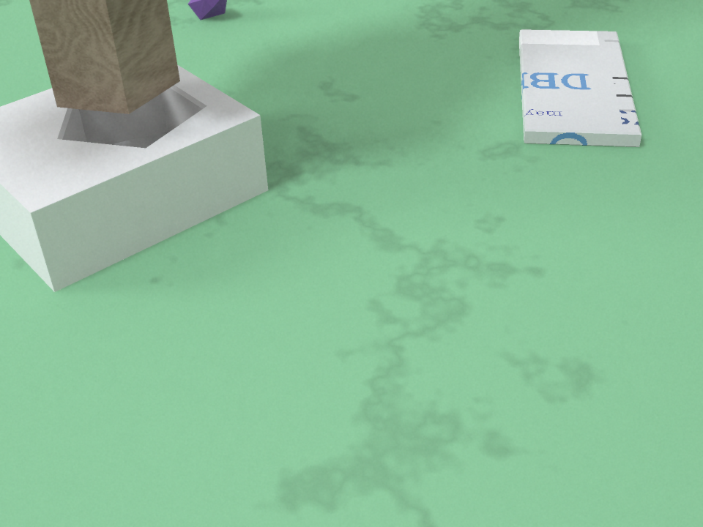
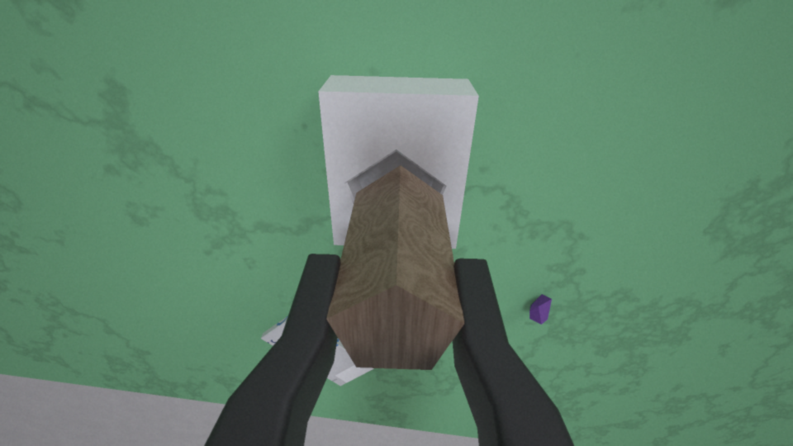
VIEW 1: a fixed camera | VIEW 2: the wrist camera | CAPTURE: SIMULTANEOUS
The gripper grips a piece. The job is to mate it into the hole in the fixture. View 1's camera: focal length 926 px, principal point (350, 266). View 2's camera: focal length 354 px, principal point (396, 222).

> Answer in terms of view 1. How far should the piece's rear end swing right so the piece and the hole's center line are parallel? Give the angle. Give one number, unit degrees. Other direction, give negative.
0

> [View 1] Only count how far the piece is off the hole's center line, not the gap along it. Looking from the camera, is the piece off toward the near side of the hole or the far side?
Far side

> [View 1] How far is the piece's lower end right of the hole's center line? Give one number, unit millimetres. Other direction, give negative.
-2.1

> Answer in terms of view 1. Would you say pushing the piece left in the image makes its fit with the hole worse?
Yes
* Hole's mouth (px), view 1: (128, 111)
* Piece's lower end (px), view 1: (115, 85)
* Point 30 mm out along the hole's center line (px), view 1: (108, 12)
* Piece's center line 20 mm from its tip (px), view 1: (101, 18)
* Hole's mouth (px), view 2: (395, 198)
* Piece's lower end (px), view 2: (399, 206)
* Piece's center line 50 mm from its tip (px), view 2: (396, 296)
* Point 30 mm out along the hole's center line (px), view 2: (393, 241)
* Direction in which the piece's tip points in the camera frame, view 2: [0.02, -0.57, 0.82]
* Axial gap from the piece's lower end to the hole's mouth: 8.1 mm
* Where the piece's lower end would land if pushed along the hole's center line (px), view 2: (399, 195)
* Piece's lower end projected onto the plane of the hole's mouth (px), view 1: (121, 110)

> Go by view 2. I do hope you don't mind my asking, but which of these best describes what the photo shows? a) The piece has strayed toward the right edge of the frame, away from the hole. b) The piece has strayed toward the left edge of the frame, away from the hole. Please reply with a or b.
a

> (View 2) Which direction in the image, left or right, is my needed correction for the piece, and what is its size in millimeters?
Left, 1.8 mm
